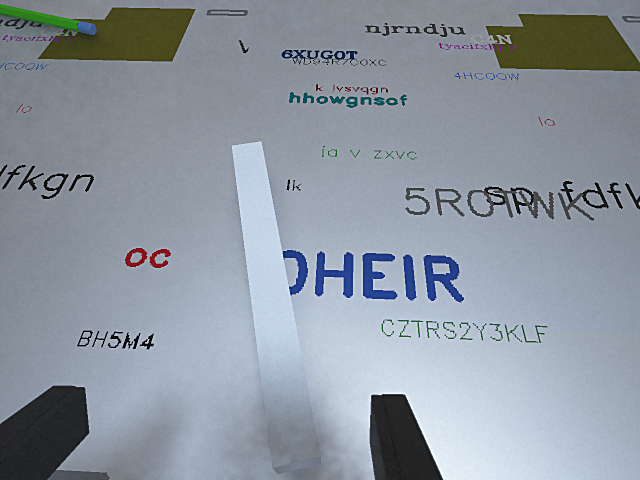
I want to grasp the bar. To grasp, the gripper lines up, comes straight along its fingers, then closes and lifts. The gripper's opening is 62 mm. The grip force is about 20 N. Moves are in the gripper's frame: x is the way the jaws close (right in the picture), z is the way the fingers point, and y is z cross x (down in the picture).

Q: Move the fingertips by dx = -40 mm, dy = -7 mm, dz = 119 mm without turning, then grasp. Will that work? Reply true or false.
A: false
